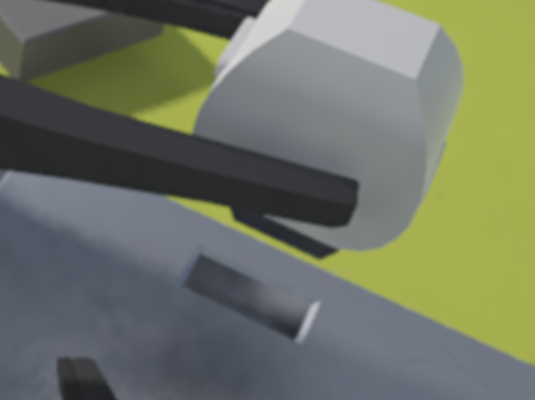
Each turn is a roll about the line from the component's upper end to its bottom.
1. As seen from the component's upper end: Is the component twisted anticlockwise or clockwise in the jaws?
clockwise

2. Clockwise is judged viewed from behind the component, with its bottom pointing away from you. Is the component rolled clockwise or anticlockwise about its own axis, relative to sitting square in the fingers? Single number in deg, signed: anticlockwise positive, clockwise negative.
-13

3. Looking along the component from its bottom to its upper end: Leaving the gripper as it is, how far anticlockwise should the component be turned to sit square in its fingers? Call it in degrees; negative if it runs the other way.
-13

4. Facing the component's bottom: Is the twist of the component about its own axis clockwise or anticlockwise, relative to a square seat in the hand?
anticlockwise
